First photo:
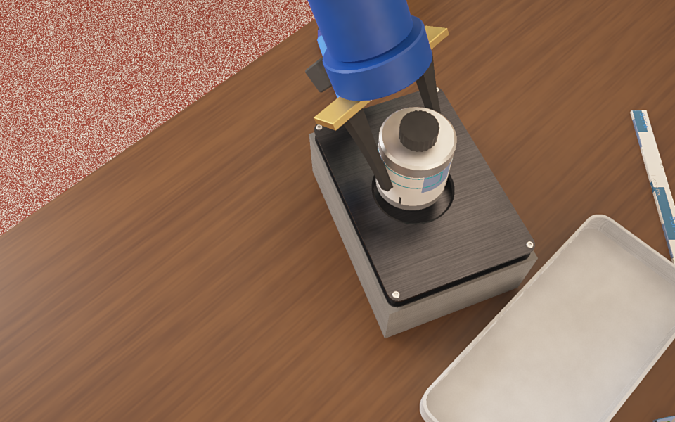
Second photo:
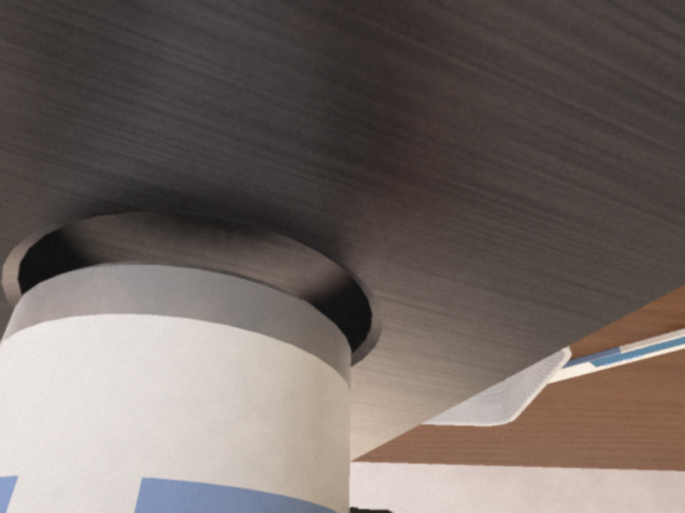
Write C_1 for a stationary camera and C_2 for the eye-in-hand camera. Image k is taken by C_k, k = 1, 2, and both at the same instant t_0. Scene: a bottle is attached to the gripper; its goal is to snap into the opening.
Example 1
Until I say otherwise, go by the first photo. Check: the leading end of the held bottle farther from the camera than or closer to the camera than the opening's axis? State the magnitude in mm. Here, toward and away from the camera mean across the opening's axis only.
2.2 mm farther

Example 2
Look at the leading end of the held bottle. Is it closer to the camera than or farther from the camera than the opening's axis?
farther

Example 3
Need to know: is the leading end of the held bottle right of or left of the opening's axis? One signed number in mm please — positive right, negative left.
-3.3

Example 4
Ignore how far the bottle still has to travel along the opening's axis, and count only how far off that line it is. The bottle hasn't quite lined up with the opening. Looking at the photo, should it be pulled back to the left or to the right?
It should be pulled back to the right.
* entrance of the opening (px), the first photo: (412, 187)
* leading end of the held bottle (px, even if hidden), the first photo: (410, 181)
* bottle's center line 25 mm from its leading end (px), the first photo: (412, 164)
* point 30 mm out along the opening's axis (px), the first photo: (416, 168)
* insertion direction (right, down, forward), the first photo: [0.03, 0.48, 0.87]
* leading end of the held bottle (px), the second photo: (193, 343)
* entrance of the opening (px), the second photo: (202, 324)
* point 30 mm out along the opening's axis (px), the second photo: (172, 490)
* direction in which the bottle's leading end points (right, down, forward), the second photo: [0.02, -0.82, 0.57]
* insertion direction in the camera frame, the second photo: [0.02, -0.82, 0.57]
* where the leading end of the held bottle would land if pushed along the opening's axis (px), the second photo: (198, 314)
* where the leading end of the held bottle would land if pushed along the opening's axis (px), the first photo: (409, 184)
